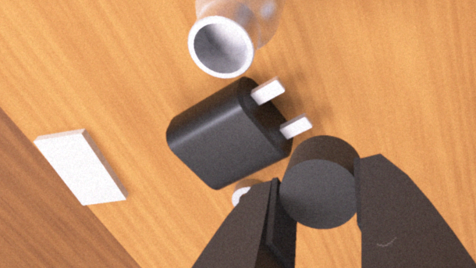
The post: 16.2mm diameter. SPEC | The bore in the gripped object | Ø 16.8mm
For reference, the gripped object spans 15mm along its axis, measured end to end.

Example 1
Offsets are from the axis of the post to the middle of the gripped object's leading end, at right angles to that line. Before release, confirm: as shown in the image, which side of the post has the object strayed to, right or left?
Right
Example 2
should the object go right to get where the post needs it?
no
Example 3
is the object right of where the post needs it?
yes
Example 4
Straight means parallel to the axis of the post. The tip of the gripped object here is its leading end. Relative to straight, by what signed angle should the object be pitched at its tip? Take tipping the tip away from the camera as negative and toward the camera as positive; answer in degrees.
+11°
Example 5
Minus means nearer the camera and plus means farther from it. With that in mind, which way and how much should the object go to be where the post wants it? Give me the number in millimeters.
-26.6 mm
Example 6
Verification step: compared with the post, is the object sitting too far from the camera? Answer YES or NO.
YES
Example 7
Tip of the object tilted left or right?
Right
